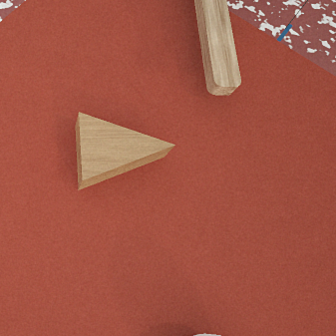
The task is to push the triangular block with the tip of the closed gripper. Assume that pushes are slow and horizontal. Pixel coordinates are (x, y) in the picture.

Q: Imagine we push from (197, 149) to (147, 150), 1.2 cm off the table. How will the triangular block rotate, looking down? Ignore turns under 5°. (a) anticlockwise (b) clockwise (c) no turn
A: c
